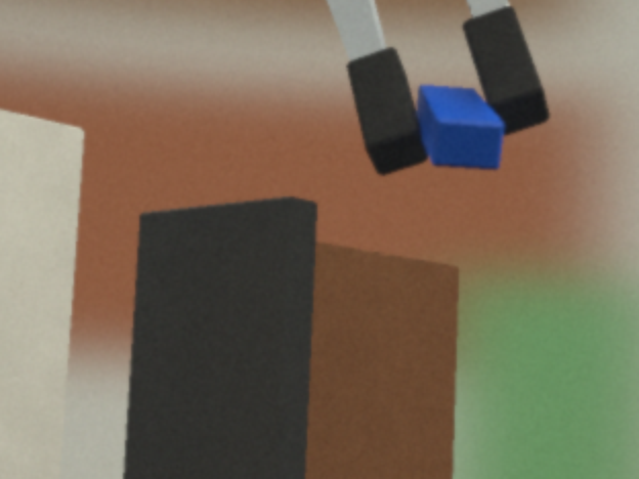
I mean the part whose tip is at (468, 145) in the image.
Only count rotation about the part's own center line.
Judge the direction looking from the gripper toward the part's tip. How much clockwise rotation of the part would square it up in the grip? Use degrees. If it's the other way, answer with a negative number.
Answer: 23.8
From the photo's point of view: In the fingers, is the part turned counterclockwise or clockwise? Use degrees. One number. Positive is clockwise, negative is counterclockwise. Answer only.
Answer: 23.8
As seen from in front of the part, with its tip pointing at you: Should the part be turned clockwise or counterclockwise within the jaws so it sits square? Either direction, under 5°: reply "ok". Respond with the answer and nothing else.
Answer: counterclockwise
